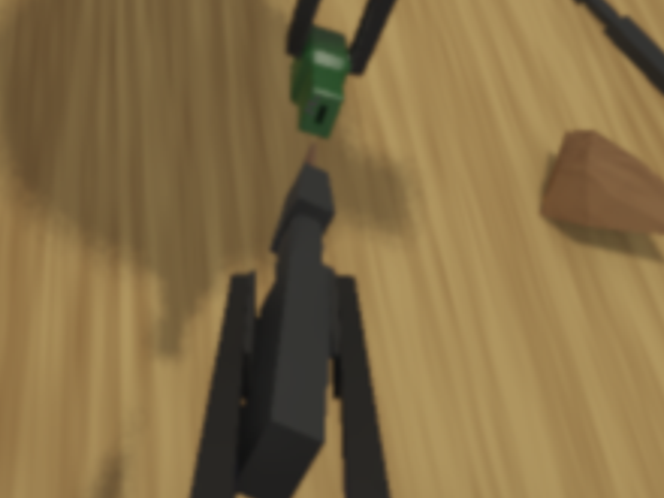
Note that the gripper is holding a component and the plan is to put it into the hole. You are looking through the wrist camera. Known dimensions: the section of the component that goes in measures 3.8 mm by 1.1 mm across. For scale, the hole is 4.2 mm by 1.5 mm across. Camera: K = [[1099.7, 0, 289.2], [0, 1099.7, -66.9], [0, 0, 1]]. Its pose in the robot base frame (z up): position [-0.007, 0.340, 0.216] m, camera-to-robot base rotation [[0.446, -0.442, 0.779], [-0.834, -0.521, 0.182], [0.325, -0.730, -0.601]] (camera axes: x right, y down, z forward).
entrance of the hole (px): (320, 115)

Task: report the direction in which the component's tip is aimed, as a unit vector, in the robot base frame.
[0.90, 0.27, -0.33]

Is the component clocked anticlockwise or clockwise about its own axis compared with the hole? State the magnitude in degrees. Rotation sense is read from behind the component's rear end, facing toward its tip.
Can't tell exactly from this view: somewhere between 15° clockwise and 20° anticlockwise. A closer look or another angle would help.

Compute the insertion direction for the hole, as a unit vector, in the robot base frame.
[0.88, 0.33, -0.34]

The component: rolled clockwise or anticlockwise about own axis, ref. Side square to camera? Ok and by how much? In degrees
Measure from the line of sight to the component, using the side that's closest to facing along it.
Unclear from this view: somewhere between 47° clockwise and 11° clockwise. I'd look again from closer, or from another side.

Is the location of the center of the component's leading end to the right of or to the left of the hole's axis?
left

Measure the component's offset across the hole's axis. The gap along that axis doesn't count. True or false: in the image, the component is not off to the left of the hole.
False

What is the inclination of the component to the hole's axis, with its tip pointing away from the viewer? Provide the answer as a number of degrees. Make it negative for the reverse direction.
1

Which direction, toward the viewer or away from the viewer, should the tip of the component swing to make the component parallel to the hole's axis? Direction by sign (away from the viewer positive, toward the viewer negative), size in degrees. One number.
-1

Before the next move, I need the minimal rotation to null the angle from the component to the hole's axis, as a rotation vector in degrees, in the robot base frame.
[1, 1, 3]

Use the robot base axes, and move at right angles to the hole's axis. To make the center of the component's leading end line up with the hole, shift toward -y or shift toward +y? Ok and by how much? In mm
-y, 2 mm

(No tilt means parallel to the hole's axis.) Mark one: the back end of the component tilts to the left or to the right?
left

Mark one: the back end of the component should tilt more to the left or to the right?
right
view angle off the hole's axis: 28°
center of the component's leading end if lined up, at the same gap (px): (322, 154)
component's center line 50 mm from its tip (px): (288, 360)
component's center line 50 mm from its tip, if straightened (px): (313, 368)
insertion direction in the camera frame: [0.01, -0.32, 0.95]

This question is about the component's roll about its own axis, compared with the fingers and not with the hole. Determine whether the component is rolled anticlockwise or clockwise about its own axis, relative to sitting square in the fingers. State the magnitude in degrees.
Can't tell exactly from this view: probably between 32° clockwise and 4° anticlockwise. I'd look again from closer, or from another side.
